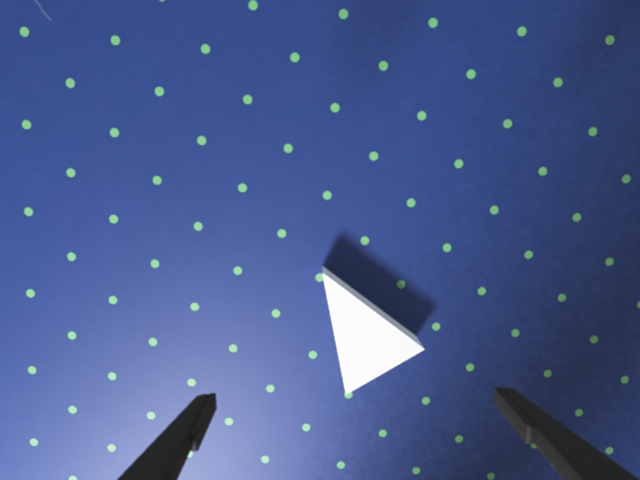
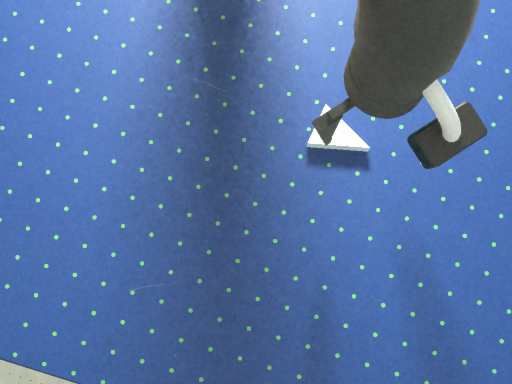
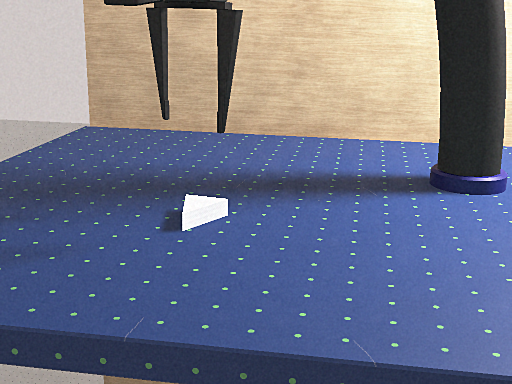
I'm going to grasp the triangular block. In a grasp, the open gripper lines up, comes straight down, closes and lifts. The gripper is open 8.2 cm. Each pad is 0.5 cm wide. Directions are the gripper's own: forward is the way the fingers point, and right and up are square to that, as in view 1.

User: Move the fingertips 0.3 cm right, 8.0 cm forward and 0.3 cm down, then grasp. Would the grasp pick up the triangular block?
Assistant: No

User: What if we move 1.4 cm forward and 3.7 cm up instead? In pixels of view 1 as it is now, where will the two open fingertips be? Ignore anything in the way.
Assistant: [220, 267] and [479, 262]

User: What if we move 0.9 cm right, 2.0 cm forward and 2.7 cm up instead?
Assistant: [252, 291] and [496, 286]

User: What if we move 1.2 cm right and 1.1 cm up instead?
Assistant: [254, 364] and [535, 358]

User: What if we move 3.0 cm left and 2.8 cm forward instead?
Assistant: [153, 359] and [377, 354]

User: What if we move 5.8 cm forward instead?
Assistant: [249, 327] and [435, 323]

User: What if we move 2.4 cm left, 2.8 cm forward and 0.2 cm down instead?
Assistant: [170, 363] and [393, 359]

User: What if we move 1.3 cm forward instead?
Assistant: [226, 378] and [475, 373]
